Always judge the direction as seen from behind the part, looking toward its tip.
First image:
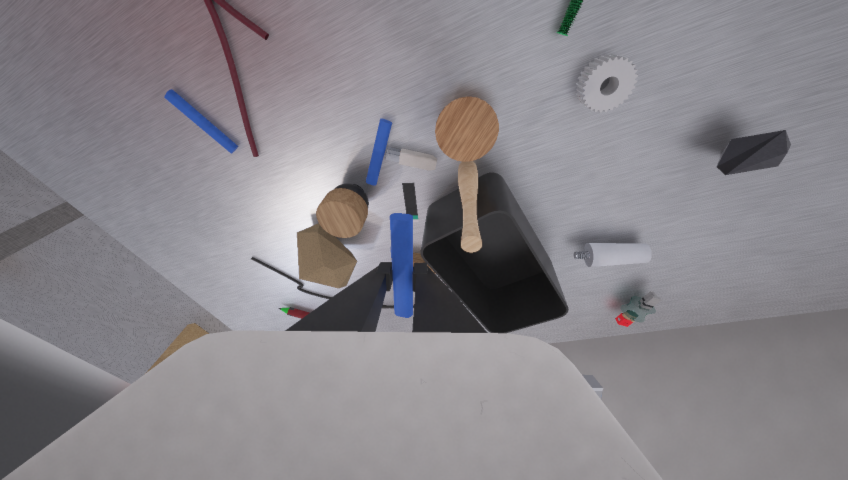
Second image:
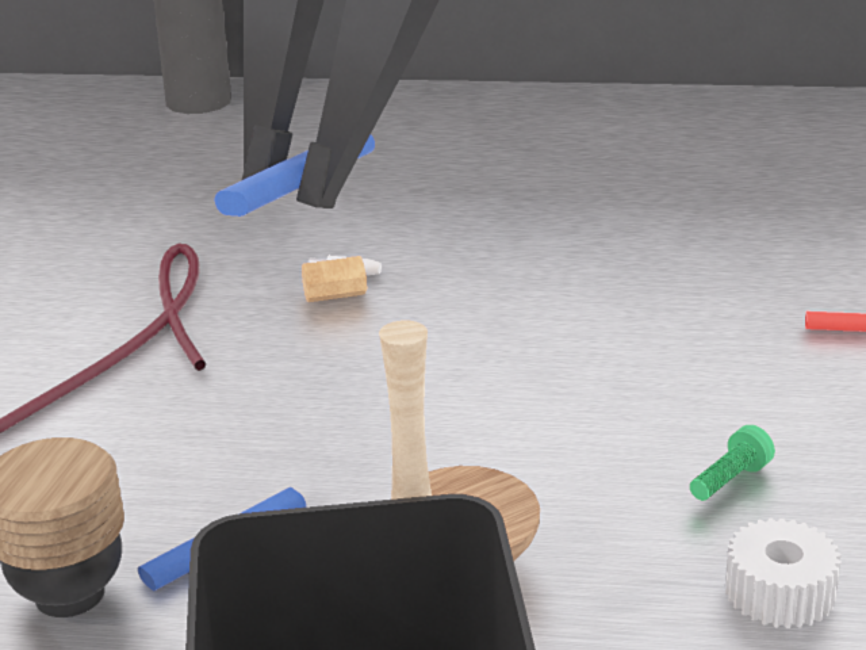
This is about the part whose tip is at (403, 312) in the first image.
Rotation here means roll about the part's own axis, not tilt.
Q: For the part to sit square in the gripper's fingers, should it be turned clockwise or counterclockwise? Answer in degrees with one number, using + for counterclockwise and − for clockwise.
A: 13

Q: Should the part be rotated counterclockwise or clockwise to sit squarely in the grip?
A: counterclockwise

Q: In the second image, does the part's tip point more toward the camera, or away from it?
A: toward
